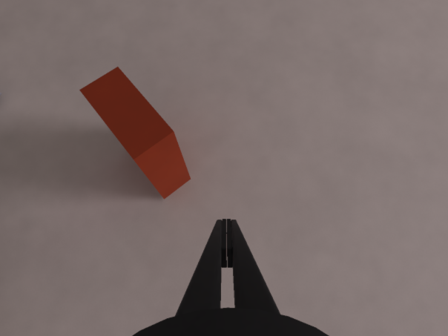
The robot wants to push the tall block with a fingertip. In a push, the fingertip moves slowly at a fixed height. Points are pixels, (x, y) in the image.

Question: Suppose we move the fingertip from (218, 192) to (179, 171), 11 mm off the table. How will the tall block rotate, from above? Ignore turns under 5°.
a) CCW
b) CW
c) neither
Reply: c
